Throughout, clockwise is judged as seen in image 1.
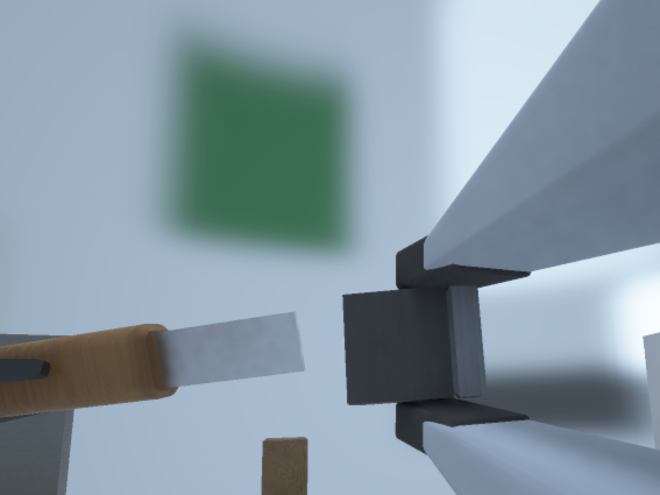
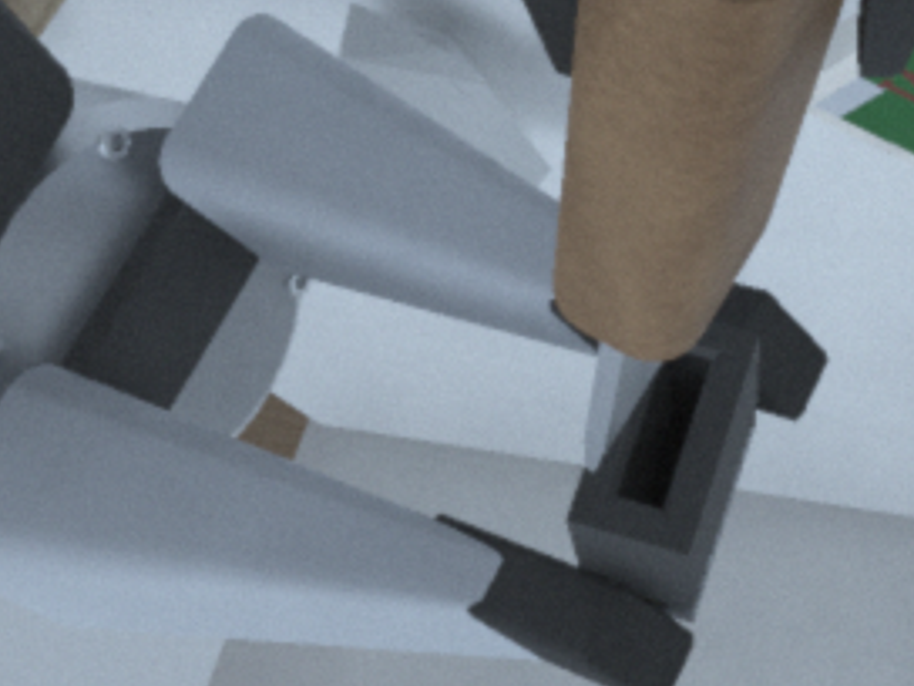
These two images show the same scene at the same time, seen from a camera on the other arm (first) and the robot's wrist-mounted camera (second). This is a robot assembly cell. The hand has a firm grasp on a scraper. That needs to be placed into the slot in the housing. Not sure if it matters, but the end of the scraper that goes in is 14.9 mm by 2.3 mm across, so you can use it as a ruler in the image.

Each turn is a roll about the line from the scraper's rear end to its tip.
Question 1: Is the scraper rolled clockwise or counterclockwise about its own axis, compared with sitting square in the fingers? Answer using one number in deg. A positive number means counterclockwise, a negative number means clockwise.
29
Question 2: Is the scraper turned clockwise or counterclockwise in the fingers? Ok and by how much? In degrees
counterclockwise, 29°
